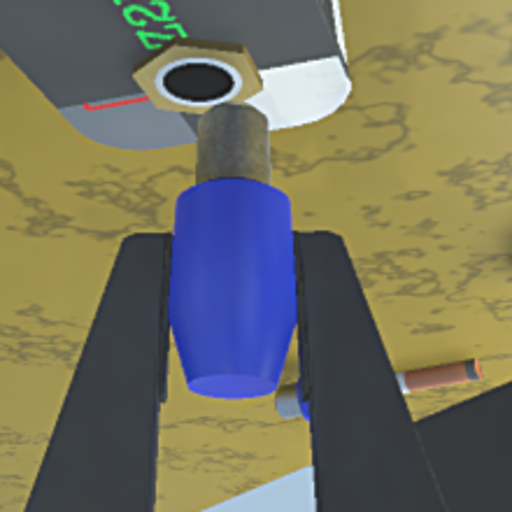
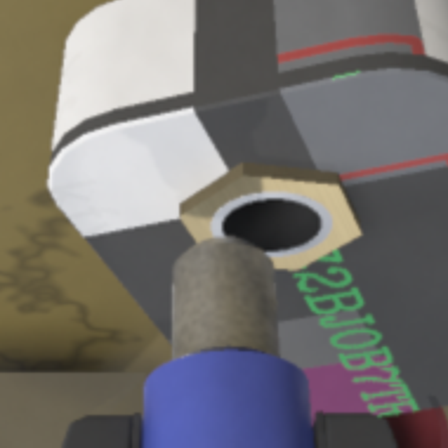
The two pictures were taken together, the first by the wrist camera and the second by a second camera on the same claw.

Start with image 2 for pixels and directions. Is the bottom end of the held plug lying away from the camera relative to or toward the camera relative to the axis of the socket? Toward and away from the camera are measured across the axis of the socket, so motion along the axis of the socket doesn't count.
toward
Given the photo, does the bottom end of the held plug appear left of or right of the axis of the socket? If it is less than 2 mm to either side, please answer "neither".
left
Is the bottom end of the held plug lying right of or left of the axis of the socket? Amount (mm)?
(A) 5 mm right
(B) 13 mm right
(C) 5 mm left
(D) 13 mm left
C
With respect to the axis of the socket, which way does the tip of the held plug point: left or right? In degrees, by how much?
left, 0.6°
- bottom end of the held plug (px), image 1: [233, 113]
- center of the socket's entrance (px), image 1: [198, 82]
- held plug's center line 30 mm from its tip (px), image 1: [232, 339]
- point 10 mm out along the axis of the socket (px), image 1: [196, 143]
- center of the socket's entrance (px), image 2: [271, 225]
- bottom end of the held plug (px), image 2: [223, 255]
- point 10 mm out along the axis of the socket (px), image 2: [276, 311]
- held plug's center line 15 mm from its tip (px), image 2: [226, 398]
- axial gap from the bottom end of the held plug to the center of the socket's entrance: 4 mm
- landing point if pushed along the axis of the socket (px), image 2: [222, 218]
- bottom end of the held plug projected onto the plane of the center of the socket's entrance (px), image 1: [233, 88]
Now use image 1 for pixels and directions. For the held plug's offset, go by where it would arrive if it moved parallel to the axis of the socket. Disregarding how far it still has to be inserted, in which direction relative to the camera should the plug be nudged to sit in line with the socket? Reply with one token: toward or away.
toward
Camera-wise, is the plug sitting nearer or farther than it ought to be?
farther
